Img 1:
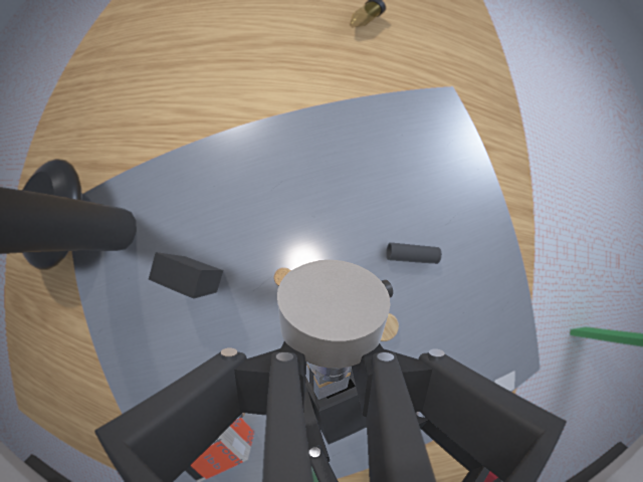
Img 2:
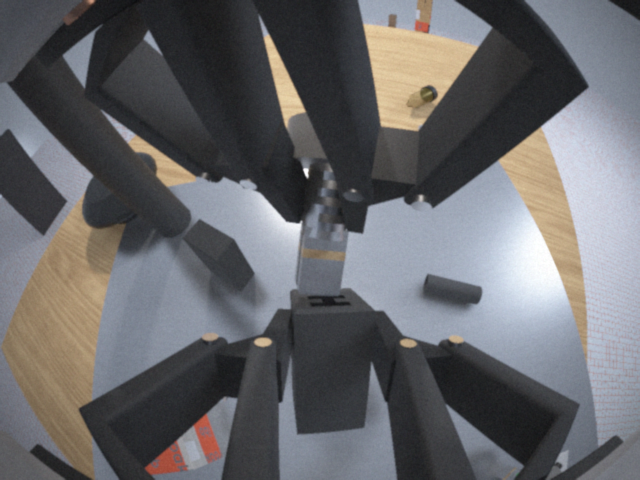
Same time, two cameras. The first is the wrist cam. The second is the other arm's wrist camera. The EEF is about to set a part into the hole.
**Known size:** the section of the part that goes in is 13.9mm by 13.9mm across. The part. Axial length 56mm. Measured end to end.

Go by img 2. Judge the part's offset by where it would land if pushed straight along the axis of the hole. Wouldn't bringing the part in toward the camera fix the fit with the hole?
No

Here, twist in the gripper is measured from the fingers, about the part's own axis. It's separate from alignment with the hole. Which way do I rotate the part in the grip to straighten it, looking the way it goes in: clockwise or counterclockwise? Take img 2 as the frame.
clockwise

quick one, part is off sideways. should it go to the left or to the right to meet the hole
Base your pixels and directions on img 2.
to the right

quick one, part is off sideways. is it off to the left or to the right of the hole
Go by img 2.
to the left

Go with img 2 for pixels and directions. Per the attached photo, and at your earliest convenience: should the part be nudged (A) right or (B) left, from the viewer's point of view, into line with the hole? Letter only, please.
A

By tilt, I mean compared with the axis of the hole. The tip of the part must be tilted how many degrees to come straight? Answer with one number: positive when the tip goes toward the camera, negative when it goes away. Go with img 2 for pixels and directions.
+4°

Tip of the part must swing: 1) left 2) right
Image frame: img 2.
2
